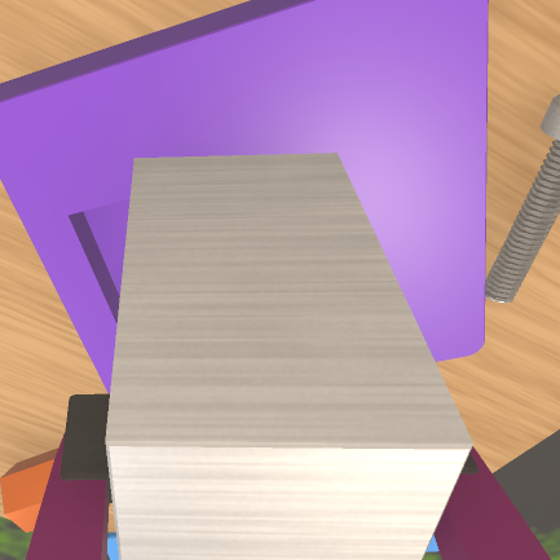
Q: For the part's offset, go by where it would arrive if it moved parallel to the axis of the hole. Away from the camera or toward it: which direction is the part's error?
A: Toward the camera.
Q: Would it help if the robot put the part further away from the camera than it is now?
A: Yes
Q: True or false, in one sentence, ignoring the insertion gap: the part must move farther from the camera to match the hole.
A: True, it must move farther from the camera.
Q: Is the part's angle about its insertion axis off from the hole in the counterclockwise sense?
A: No.
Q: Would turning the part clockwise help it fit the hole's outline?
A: No.
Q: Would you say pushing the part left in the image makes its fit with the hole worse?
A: No
